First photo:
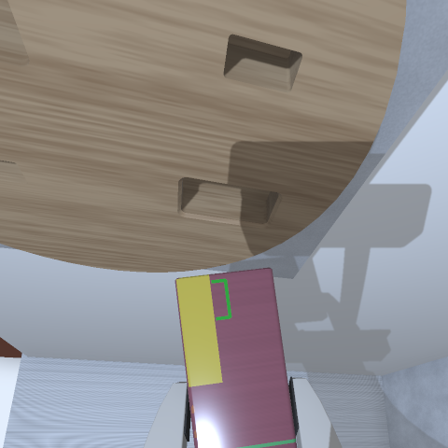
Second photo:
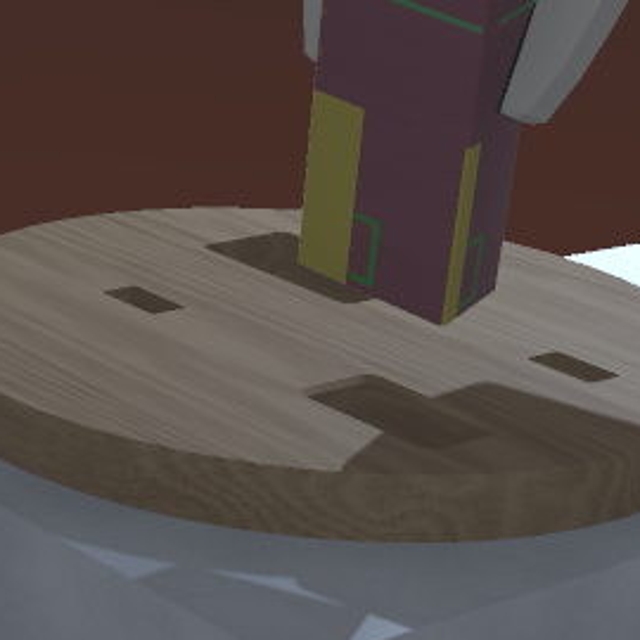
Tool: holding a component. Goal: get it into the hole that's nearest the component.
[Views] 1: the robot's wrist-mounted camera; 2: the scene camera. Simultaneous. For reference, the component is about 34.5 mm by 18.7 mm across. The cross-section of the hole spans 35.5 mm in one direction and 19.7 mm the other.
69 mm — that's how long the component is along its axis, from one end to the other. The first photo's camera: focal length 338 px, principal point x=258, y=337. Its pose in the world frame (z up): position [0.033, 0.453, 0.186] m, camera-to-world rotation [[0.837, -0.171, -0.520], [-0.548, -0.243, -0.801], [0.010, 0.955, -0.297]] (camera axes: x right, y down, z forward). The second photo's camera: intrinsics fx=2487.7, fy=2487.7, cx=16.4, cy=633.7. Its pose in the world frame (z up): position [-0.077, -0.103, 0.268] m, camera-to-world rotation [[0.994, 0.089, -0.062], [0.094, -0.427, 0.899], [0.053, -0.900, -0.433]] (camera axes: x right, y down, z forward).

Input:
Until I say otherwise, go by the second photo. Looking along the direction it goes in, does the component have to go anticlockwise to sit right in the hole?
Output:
No

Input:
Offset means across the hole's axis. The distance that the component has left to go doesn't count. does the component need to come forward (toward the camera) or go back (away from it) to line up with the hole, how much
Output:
back, 4.2 mm

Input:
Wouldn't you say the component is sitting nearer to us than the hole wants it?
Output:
Yes

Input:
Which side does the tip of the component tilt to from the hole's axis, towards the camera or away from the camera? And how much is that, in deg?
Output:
14.9 deg away

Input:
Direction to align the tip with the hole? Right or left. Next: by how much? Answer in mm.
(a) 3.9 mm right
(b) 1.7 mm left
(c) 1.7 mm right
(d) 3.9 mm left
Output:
a
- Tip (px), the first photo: x=224, y=278
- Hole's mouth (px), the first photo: x=228, y=205
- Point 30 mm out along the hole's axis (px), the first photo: x=227, y=275
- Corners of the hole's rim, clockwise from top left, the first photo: x=182, y=179, x=280, y=195, x=266, y=227, x=180, y=214
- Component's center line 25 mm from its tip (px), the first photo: x=233, y=344
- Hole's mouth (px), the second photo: x=399, y=410
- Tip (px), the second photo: x=395, y=276
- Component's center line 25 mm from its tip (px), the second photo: x=409, y=161
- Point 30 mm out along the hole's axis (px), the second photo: x=417, y=264
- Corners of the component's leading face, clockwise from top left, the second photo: x=298, y=263, x=351, y=228, x=494, y=289, x=442, y=327
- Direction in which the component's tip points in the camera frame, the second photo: [-0.01, 0.76, 0.65]
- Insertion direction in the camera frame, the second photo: [-0.05, 0.90, 0.43]
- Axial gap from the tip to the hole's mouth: 28.4 mm
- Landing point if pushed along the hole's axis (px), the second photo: x=378, y=415
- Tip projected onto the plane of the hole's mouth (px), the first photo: x=226, y=214

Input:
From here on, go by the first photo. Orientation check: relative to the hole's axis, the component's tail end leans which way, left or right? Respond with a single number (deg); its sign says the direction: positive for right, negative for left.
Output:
8.4

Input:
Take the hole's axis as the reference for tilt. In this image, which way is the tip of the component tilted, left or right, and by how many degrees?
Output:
Left, 8.4 degrees
